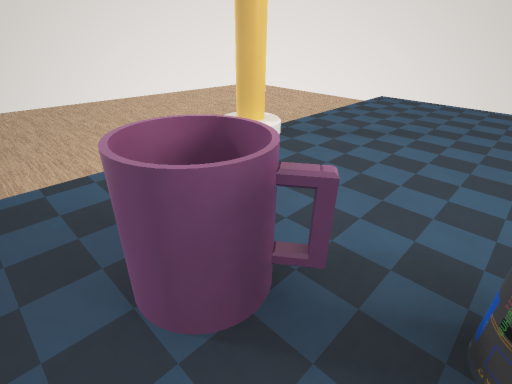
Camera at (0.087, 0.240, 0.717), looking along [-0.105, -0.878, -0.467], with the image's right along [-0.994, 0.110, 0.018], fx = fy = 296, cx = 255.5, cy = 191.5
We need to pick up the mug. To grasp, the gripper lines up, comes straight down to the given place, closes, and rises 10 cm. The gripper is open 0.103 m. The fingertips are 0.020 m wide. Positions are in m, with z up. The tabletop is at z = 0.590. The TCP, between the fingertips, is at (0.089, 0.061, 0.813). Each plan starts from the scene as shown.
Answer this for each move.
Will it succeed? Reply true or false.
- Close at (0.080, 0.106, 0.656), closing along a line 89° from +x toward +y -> true
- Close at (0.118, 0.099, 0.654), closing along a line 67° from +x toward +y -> true
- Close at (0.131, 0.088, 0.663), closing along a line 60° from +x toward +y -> false
